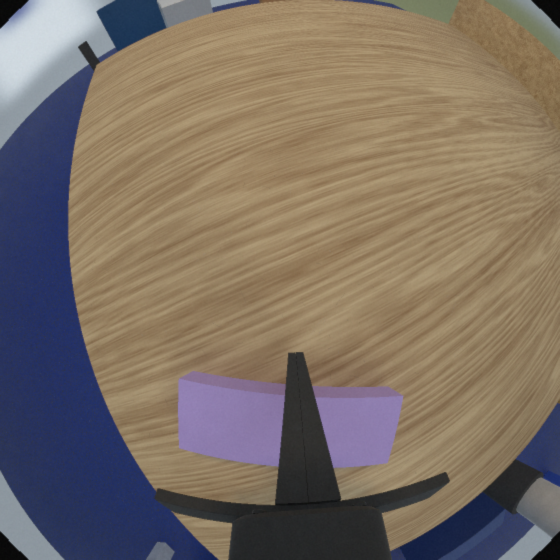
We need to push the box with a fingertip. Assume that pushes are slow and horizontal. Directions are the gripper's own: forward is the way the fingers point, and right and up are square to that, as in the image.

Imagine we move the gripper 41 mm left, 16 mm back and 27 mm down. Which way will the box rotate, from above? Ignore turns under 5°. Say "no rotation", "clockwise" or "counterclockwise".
counterclockwise

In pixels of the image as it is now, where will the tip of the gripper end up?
[240, 400]
